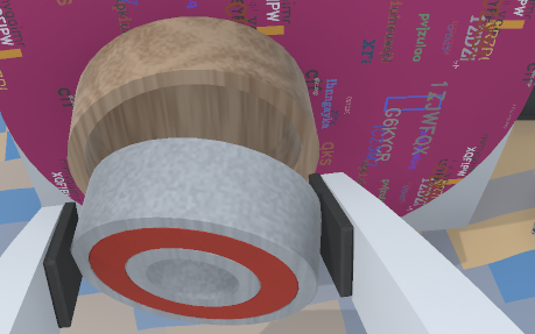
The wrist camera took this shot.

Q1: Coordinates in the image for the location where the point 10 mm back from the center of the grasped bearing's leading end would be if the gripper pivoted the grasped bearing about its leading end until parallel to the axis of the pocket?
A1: x=205, y=254
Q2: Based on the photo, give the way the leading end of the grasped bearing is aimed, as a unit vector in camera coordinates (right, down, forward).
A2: [0.20, -0.82, 0.53]
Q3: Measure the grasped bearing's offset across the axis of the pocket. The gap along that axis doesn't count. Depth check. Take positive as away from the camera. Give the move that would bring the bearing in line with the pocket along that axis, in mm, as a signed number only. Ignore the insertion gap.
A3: +2.4
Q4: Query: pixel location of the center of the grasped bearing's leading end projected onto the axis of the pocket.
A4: x=195, y=217
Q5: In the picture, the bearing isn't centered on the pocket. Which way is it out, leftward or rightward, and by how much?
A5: Rightward, 1.8 mm
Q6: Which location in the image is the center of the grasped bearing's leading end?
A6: x=203, y=210
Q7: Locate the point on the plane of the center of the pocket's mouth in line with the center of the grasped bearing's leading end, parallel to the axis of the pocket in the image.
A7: x=202, y=157
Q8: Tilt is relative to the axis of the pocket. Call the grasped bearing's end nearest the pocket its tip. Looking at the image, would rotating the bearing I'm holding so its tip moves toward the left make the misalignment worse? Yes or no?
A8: No
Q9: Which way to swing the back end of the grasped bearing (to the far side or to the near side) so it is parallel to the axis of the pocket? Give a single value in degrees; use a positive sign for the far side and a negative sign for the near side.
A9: -5
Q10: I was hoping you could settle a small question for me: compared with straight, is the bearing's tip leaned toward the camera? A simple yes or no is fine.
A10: Yes
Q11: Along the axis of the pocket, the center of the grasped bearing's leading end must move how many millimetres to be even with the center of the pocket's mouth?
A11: 13.4 mm
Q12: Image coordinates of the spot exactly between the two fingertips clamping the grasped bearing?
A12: x=195, y=217
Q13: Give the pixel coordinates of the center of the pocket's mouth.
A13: x=193, y=164
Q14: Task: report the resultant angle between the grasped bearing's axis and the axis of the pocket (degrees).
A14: 11°
